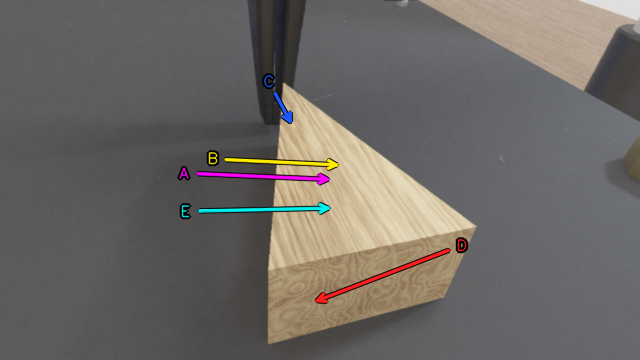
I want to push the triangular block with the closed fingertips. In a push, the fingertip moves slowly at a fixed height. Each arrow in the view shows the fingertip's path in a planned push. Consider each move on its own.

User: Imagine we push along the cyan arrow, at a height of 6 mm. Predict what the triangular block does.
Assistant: It slides, and turns clockwise by about 30° (seen from above).

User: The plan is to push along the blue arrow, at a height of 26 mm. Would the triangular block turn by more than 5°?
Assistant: No.
